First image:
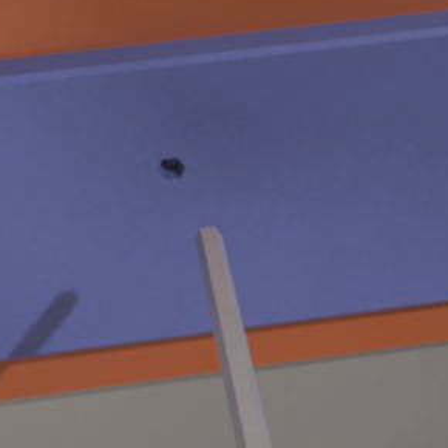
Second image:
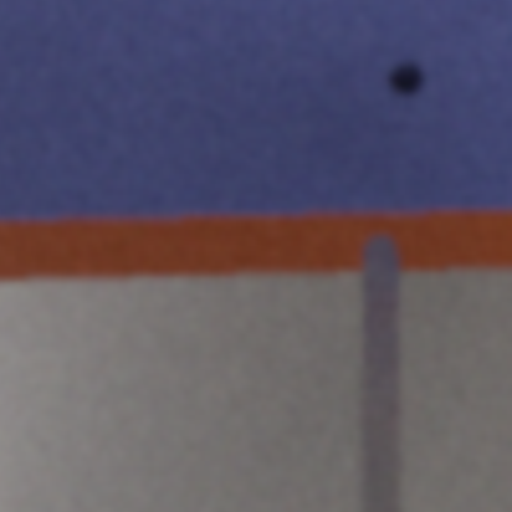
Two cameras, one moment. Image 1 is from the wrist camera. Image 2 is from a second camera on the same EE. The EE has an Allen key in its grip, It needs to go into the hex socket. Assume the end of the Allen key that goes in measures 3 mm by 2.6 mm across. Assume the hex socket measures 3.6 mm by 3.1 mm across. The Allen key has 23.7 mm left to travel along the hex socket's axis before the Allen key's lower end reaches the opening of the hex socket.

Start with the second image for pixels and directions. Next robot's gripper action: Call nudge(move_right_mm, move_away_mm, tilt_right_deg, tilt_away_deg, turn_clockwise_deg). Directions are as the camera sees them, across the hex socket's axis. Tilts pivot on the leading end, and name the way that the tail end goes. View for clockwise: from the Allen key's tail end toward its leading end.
nudge(4.7, -3.8, 4, -4, 0)
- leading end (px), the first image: (208, 237)
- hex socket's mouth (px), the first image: (170, 169)
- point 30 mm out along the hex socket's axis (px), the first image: (178, 306)
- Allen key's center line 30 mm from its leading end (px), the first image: (240, 385)
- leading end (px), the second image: (380, 247)
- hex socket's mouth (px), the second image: (407, 79)
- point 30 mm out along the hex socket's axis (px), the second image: (434, 241)
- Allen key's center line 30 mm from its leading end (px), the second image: (381, 485)
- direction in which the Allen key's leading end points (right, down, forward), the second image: [-0.05, -0.51, 0.86]
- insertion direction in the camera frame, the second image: [-0.11, -0.44, 0.89]
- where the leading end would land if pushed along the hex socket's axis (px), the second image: (365, 120)
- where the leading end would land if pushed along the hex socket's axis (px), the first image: (198, 135)
